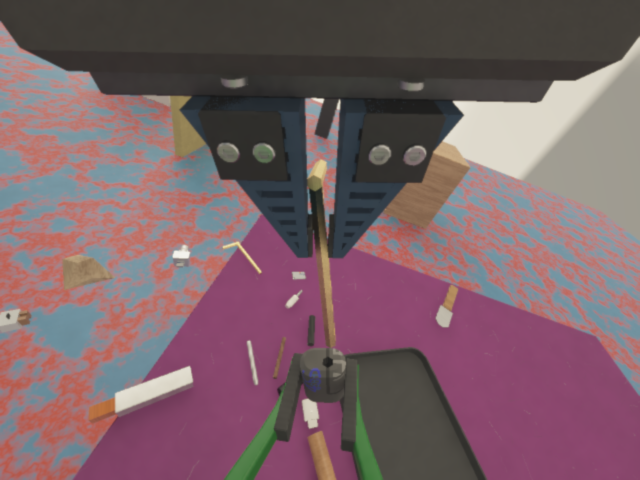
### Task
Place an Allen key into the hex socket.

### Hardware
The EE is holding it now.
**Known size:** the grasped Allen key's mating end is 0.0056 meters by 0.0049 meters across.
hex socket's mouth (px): (327,362)

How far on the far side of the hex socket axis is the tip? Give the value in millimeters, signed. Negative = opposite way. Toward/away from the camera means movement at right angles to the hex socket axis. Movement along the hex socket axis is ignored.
5.0

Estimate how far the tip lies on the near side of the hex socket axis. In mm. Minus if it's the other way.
-5.0
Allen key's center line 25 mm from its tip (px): (327,305)
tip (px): (330,343)
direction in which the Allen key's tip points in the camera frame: [0.08, 0.89, 0.45]

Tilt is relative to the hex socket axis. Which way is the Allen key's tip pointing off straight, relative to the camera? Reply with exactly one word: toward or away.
toward

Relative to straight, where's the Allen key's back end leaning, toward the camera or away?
It's leaning away from the camera.
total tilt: 11°
